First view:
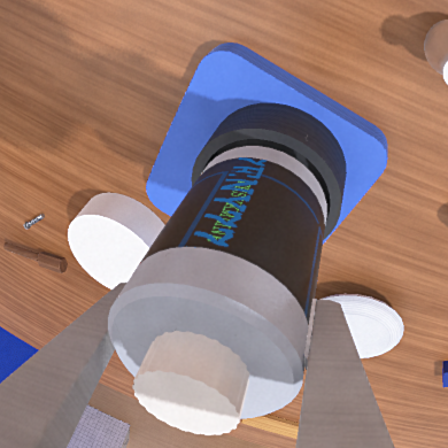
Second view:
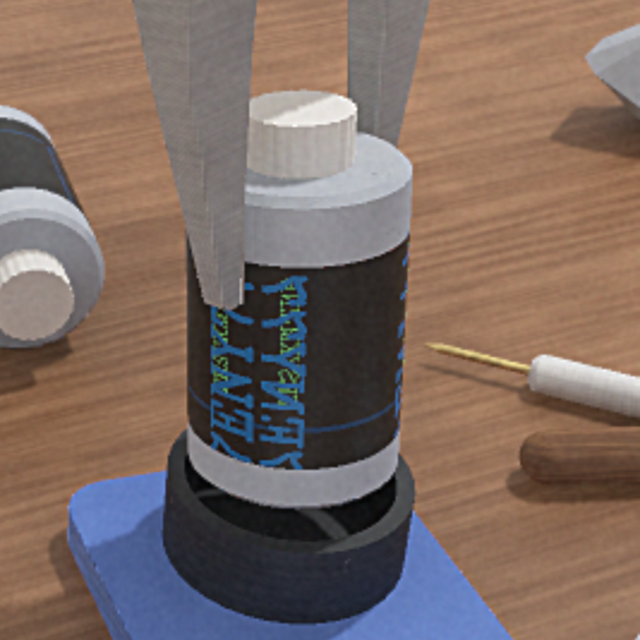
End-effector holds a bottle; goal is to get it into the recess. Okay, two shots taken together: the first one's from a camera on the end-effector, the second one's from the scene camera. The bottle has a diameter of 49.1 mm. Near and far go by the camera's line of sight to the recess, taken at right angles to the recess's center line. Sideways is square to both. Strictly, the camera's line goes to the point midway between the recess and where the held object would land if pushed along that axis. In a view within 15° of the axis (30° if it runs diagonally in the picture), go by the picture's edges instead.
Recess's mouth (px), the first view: [264, 197]
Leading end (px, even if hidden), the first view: [261, 204]
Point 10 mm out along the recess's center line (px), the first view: [257, 213]
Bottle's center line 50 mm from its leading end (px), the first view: [225, 294]
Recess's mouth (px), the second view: [289, 473]
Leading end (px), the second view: [291, 458]
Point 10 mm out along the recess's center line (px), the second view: [293, 440]
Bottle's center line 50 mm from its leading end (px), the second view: [295, 268]
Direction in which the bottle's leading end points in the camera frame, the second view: [0.08, 0.91, 0.40]
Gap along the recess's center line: 4.7 mm
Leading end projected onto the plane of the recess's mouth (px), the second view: [289, 473]
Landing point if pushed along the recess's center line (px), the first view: [264, 197]
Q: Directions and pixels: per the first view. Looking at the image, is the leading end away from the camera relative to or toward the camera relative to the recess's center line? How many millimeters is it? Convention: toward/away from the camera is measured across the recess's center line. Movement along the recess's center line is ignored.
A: 0.0 mm
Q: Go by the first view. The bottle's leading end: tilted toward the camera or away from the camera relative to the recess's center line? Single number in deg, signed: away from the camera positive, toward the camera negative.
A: 7
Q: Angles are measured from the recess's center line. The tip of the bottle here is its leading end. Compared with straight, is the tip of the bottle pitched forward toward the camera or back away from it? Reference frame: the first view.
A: The tip is pitched back away from the camera.
